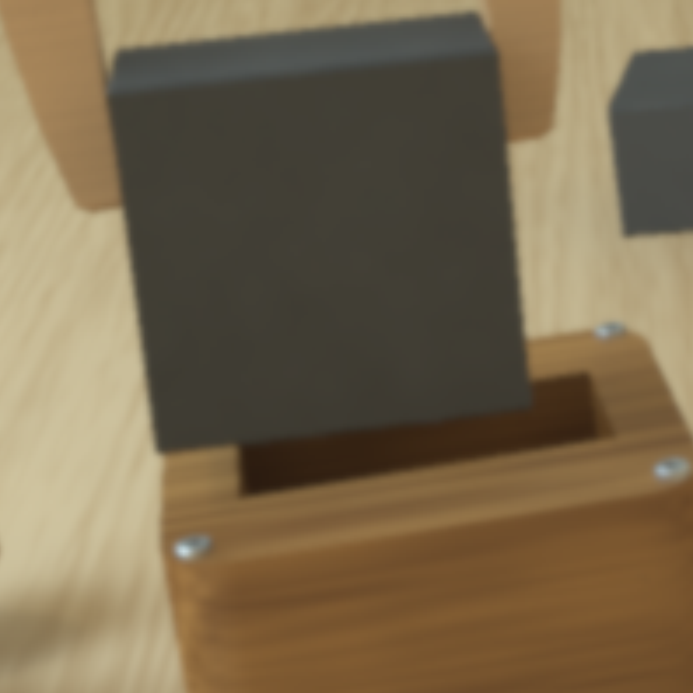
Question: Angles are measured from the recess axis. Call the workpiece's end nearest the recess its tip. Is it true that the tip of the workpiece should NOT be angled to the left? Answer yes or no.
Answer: yes
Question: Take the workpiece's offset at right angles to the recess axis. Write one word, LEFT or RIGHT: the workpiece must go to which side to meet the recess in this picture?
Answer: RIGHT
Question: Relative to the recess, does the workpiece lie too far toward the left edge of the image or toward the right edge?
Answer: It lies too far toward the left edge.
